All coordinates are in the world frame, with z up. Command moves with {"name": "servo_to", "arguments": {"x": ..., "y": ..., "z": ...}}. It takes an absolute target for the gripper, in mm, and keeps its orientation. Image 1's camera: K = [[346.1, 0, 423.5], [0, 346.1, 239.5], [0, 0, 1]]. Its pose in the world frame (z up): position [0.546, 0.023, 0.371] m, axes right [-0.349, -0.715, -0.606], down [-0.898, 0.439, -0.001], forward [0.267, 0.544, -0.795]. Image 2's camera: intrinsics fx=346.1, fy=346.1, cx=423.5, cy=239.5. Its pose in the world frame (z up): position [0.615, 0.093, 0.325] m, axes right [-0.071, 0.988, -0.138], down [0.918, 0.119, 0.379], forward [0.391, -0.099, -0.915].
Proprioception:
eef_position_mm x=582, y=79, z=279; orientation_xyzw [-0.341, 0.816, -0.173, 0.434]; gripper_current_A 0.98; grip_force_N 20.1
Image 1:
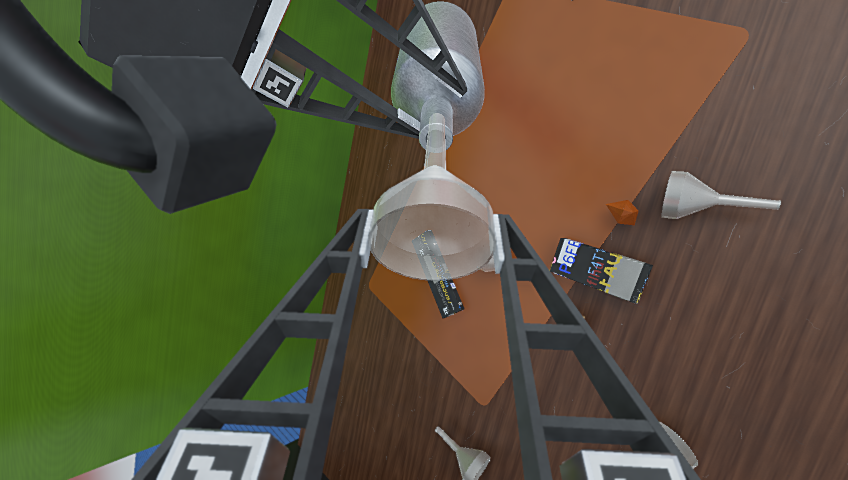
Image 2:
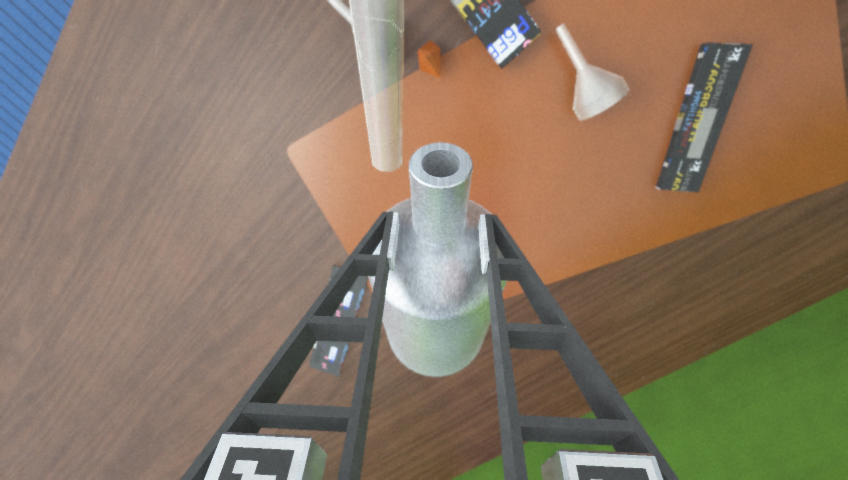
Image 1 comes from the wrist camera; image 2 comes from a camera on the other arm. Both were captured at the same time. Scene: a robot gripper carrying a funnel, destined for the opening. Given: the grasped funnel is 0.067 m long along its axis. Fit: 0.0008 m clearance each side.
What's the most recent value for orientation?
[-0.341, 0.816, -0.173, 0.434]
